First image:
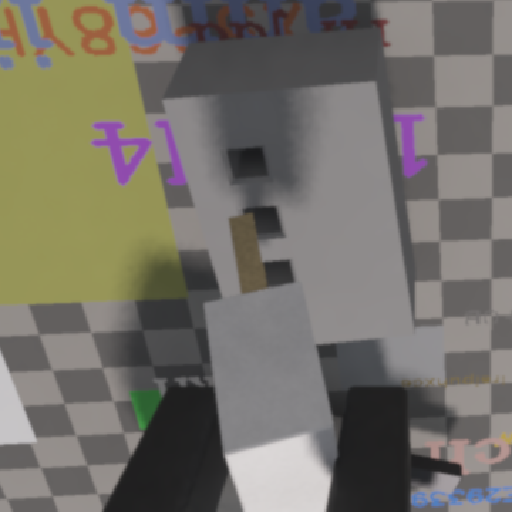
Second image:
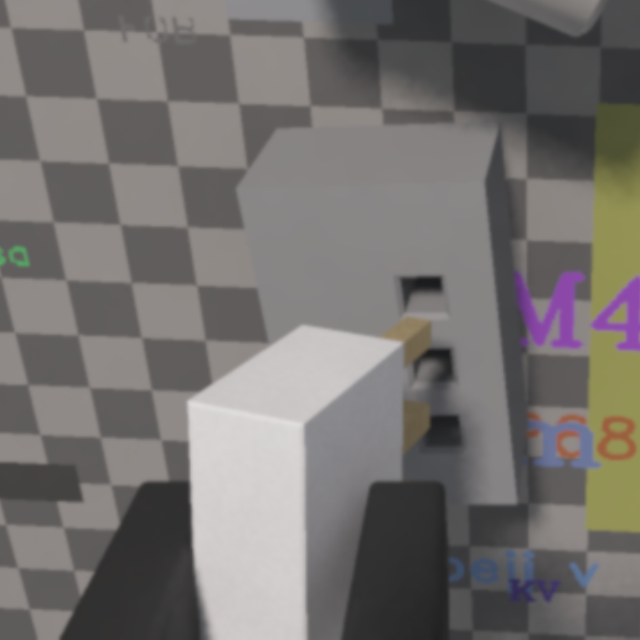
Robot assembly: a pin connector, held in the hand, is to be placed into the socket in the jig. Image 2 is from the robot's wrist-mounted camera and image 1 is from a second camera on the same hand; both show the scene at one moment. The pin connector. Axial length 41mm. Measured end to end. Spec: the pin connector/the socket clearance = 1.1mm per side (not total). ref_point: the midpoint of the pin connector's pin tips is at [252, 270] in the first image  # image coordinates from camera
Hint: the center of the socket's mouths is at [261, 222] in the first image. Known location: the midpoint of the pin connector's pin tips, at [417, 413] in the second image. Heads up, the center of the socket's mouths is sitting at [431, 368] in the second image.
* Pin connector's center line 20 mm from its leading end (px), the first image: [271, 373]
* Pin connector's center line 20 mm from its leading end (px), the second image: [347, 481]
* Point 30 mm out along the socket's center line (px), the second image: [392, 512]
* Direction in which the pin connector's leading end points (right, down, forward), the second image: [0.29, -0.24, 0.93]
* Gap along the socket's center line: 11.8 mm
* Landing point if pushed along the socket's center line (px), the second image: [431, 363]
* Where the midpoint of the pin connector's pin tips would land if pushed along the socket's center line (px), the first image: [263, 227]
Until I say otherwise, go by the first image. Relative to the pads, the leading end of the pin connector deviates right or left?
Left
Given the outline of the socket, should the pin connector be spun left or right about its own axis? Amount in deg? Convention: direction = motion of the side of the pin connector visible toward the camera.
4.1° left
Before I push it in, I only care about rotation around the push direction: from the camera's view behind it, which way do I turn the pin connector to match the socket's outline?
Counterclockwise
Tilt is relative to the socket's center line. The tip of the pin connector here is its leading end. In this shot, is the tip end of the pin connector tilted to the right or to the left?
It's tilted to the left.
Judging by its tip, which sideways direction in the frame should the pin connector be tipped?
Right
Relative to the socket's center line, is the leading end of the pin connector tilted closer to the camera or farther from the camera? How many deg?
7.5° closer
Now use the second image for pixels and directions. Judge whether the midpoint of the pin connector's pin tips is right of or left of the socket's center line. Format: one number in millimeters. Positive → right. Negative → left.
-0.3
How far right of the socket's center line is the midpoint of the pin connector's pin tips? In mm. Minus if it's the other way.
-0.3
